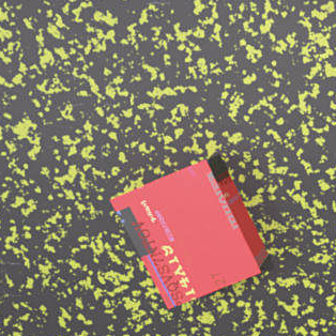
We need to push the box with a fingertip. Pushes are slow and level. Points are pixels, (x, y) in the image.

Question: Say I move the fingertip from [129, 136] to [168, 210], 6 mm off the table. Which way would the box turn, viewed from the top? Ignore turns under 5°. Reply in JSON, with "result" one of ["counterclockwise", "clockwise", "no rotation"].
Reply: {"result": "counterclockwise"}
